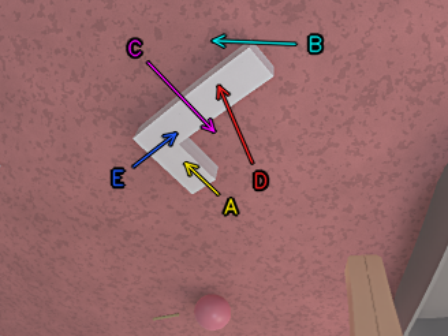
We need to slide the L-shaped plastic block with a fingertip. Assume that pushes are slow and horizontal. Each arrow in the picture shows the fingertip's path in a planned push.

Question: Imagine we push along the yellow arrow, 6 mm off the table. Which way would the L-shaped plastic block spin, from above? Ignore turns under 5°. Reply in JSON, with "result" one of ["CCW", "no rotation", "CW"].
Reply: {"result": "CW"}
